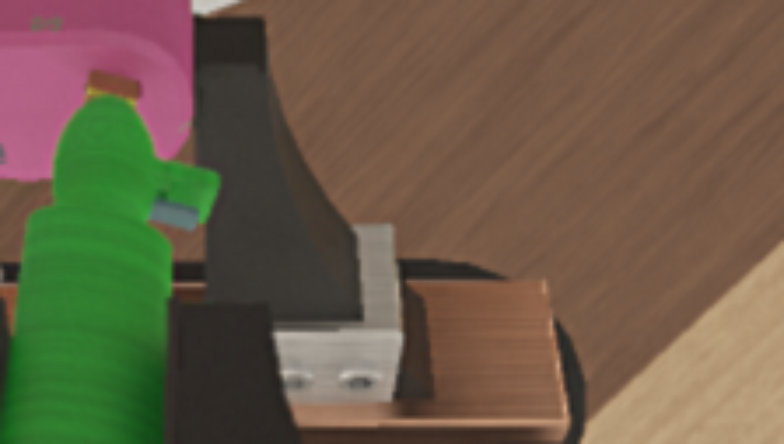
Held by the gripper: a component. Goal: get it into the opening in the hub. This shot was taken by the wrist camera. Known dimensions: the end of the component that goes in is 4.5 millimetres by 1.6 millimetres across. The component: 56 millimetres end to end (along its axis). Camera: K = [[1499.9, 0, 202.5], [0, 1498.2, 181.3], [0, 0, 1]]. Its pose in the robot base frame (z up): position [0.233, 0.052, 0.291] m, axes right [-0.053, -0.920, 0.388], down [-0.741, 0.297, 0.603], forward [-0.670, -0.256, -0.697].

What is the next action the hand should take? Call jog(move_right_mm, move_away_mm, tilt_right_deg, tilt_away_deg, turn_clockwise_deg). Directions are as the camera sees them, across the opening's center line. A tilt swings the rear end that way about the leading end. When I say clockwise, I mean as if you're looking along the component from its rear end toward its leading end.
jog(0.1, 1.2, 0, 3, -19)

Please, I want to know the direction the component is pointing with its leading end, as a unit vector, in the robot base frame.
[-0.06, -0.38, -0.92]

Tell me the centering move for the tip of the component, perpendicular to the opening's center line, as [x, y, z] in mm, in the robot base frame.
[-1.2, 0.1, 0.0]

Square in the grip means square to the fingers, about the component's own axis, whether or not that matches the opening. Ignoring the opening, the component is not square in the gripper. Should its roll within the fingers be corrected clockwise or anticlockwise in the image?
Anticlockwise

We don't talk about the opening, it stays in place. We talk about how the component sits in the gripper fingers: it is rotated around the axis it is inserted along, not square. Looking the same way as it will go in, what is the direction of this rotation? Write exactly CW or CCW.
CW

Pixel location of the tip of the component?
(112, 81)

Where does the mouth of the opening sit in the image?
(113, 89)

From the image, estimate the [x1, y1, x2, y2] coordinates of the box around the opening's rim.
[83, 79, 142, 99]

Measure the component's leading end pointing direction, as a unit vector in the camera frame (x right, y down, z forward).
[0.00, -0.62, 0.78]

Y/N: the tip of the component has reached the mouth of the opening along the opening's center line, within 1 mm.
Yes

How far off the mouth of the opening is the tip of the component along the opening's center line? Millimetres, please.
0.2 mm

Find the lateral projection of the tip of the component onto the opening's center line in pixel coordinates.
(113, 91)
